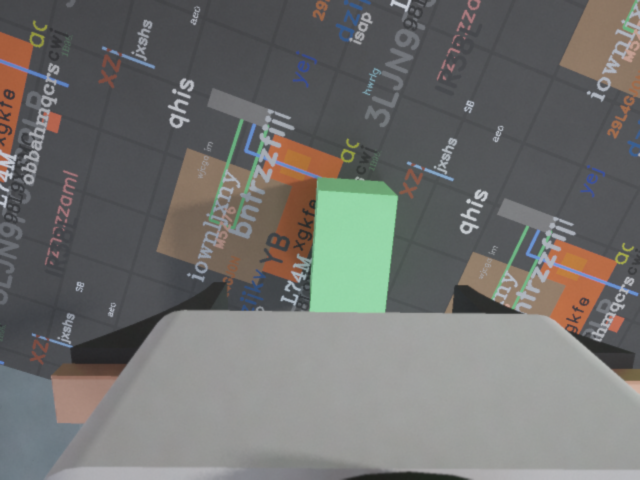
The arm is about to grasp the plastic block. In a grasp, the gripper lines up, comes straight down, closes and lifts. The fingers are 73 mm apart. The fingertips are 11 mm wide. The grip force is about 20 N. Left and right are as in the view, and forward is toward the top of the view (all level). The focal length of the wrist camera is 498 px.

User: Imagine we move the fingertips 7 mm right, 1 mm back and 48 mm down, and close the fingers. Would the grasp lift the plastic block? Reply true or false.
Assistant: false

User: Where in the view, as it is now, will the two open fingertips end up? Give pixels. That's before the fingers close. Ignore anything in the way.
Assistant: (262, 257) and (437, 259)

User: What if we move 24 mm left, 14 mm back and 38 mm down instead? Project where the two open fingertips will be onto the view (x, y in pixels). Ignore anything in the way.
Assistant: (184, 296) and (365, 298)

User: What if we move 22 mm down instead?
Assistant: (237, 275) and (437, 278)

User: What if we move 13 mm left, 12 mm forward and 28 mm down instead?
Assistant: (204, 240) and (401, 243)

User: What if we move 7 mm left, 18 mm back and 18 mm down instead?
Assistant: (218, 326) and (416, 329)
